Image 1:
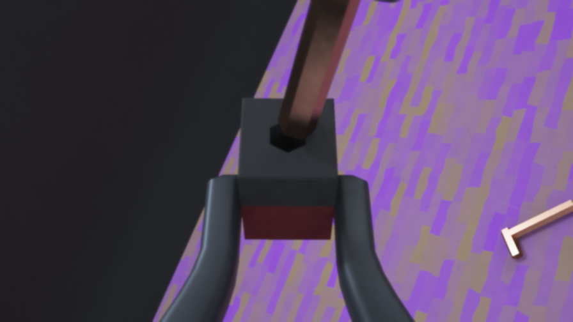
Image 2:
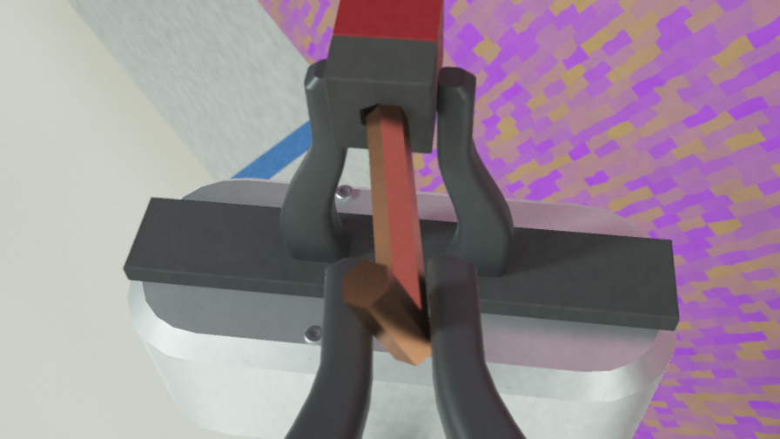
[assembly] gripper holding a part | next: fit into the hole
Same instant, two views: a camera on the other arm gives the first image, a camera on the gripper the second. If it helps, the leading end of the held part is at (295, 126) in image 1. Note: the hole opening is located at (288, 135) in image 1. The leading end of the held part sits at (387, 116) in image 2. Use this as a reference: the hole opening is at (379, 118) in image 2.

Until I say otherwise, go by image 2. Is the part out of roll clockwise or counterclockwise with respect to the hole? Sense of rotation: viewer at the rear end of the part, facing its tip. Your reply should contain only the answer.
Counterclockwise
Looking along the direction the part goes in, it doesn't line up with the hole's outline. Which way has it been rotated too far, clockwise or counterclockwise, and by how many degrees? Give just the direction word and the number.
counterclockwise 19
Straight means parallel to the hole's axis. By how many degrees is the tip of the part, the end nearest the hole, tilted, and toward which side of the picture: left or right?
10° to the left
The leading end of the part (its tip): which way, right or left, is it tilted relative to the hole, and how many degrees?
Left, 10°
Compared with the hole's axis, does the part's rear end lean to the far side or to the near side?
Near side
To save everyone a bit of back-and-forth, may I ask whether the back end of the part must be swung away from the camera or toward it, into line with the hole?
Away
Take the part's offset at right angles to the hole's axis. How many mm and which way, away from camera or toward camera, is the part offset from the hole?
1.8 mm toward the camera.
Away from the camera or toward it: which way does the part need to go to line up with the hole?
away
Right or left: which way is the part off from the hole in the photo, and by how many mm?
Right, 1.2 mm
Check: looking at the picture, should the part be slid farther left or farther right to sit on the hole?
Farther left
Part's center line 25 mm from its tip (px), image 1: (327, 25)
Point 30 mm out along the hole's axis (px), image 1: (288, 16)
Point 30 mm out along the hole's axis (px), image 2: (354, 265)
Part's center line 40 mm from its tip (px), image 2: (404, 315)
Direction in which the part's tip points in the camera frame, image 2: [-0.07, -0.80, 0.60]
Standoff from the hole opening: 0.7 mm
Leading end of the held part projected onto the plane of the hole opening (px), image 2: (387, 113)
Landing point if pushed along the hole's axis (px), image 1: (295, 129)
